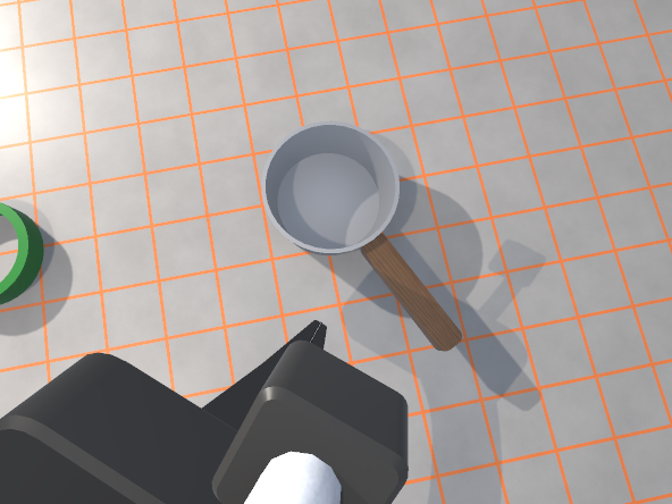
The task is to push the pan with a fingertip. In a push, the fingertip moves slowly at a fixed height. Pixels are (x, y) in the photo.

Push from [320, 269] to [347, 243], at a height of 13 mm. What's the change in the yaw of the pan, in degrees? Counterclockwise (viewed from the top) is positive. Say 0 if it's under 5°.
12
